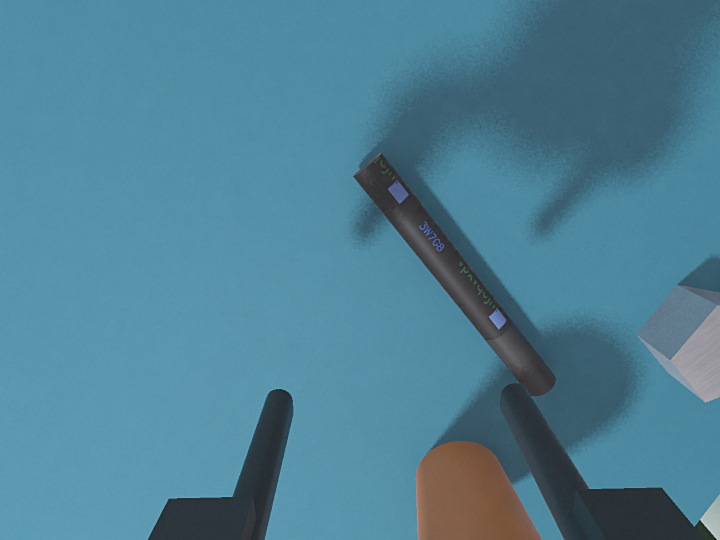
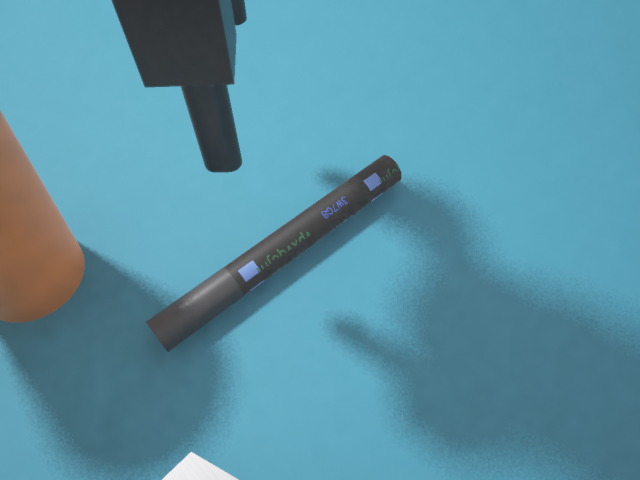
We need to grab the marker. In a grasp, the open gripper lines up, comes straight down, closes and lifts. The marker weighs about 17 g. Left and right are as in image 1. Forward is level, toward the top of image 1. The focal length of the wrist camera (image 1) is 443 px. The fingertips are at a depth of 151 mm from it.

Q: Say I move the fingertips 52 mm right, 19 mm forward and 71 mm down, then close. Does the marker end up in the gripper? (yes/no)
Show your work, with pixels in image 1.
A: Open fingertips: (420, 281) and (566, 277)
Their height above the table: 4 mm
Way in: clear.
The fingers overlap it by 13 mm from their tips.
Width at the pads: 21 mm
Once gripped, the pads press on it head-on.
Weight: about 17 g
Center of mass: (461, 283), 1 mm horizontally from the middle of where it's gripped
The pads can hold that.
Answer: yes

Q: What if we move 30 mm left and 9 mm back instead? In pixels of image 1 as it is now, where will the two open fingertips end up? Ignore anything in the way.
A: (207, 425) and (409, 421)

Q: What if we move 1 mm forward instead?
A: (293, 401) and (499, 396)

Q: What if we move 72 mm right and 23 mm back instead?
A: (499, 459) and (696, 454)
